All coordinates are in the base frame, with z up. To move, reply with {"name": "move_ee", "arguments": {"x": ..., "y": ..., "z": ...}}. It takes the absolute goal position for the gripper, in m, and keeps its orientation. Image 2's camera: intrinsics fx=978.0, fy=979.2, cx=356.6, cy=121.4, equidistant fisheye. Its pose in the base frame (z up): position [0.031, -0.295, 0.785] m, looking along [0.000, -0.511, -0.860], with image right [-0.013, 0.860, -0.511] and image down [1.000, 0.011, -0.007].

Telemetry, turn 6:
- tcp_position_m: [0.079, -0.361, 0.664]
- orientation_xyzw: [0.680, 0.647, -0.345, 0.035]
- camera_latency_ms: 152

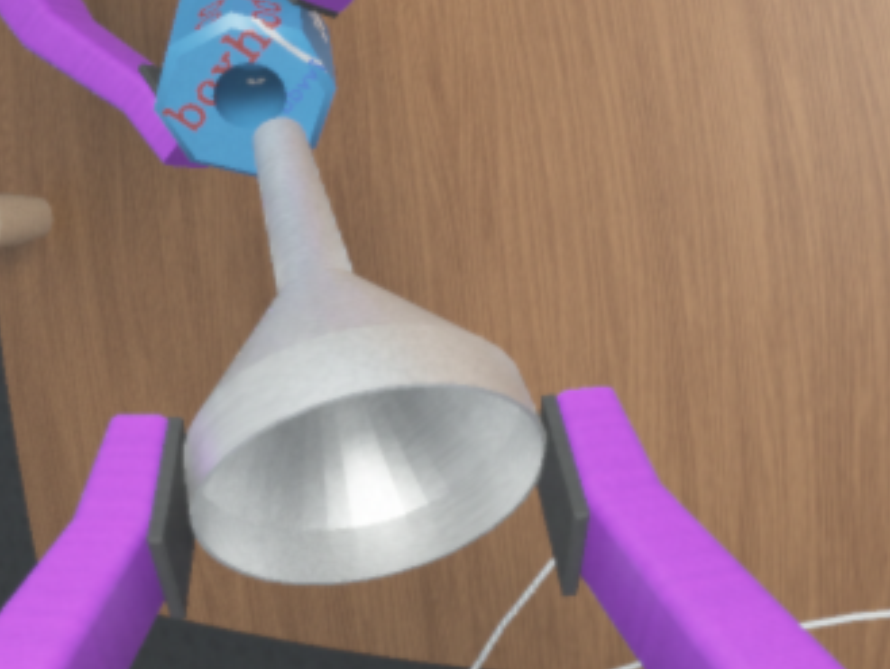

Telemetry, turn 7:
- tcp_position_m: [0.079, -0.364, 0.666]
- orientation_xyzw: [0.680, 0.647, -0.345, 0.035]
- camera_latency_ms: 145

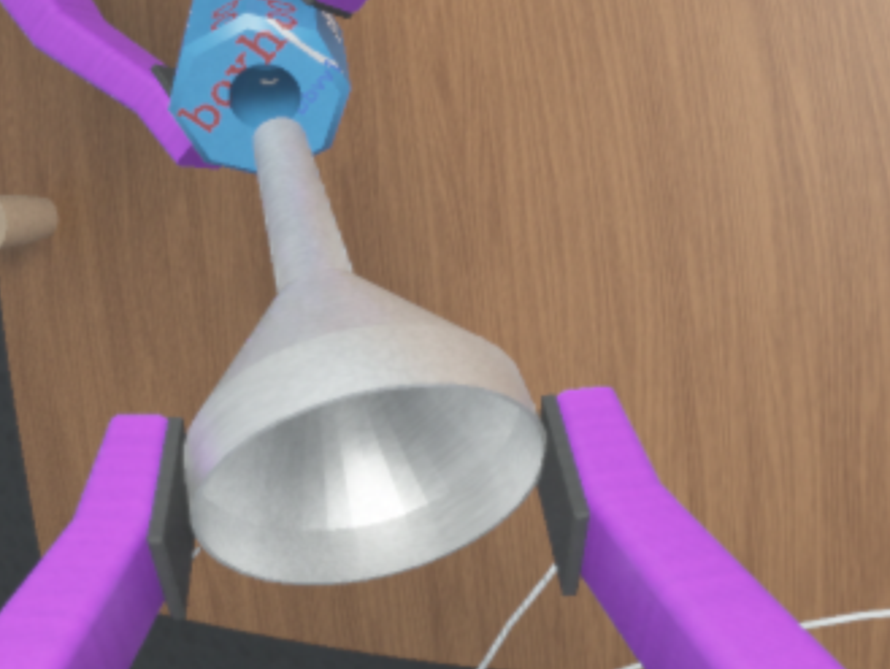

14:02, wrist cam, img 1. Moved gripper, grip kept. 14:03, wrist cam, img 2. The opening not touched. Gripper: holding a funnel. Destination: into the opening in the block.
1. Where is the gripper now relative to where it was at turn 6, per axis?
[0.000, -0.003, 0.002]
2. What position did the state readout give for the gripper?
[0.079, -0.364, 0.666]
